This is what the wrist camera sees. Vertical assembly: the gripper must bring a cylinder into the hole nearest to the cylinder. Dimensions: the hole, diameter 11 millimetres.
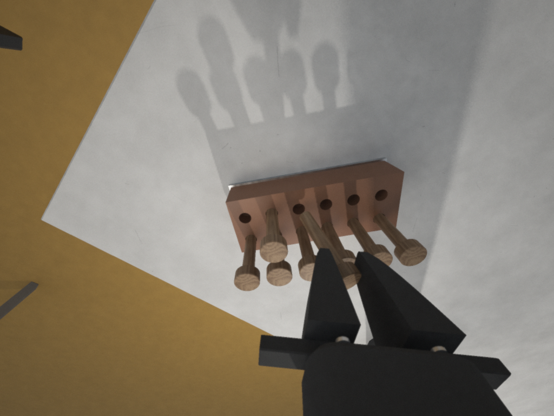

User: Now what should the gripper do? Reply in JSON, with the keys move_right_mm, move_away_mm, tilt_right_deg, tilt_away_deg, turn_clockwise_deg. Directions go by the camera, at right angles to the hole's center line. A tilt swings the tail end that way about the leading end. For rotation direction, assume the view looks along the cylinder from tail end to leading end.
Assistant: {"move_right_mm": -3.4, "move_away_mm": -1.3, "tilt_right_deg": -11, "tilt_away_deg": -15, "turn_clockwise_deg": 0}

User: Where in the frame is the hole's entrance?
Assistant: [298, 209]

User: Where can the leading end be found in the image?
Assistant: [305, 216]

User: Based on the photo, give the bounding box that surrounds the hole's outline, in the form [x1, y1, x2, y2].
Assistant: [292, 203, 305, 214]

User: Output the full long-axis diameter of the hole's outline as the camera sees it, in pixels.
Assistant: 13

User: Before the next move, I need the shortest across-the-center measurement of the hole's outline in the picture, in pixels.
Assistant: 11

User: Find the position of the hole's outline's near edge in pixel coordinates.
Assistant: [297, 204]

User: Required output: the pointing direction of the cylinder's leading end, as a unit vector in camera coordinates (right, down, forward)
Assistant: [-0.31, -0.61, 0.73]

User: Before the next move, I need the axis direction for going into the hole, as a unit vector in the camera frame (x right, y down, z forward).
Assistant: [-0.05, -0.49, 0.87]

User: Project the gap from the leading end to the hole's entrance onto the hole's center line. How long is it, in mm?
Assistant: 11.5 mm

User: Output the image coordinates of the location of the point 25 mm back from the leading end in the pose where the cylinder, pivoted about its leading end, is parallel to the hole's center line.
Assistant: [310, 233]

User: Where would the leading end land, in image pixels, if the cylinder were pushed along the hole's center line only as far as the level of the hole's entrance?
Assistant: [302, 209]
